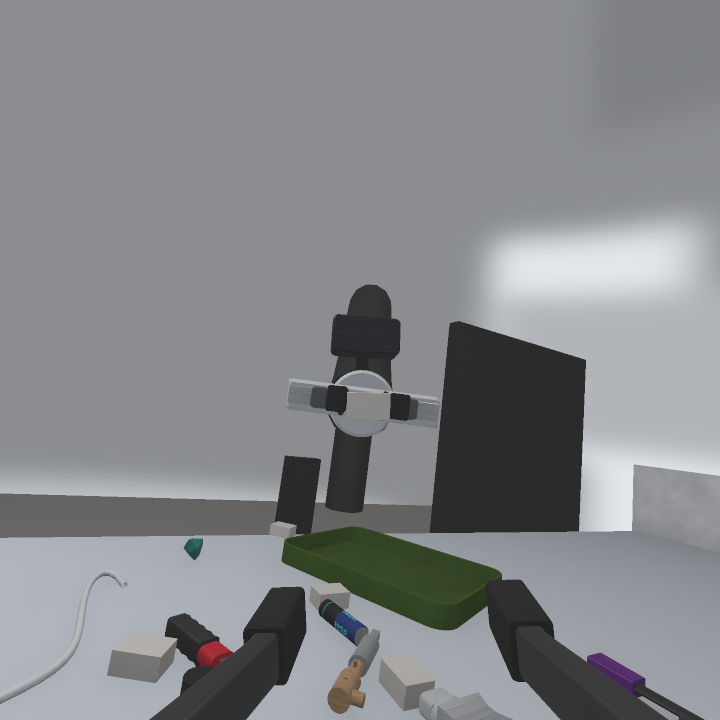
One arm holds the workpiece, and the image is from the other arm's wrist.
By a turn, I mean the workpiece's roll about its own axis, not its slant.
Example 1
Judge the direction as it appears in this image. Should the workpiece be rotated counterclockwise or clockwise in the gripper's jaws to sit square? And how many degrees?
clockwise, 6°
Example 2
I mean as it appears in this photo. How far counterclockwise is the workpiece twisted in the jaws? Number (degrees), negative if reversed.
+6
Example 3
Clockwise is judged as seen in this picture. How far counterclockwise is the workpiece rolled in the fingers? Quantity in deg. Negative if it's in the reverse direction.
+6
